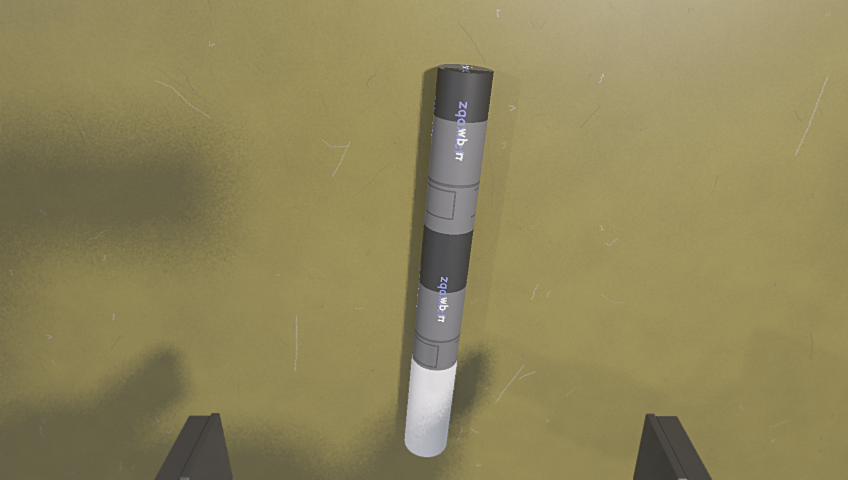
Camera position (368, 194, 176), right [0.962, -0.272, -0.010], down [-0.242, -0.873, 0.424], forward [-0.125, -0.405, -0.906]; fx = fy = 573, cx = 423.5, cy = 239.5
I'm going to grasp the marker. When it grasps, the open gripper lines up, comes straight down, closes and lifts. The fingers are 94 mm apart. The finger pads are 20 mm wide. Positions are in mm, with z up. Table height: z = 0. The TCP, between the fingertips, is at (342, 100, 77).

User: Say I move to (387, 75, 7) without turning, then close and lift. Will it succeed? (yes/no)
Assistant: no

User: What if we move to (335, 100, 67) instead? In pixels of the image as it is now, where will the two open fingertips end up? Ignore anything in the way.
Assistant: (214, 419) and (594, 419)

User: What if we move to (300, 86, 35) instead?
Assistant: (166, 401) and (465, 401)

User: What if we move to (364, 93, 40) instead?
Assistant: (350, 348) and (677, 348)

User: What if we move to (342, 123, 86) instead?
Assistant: (165, 393) and (638, 394)
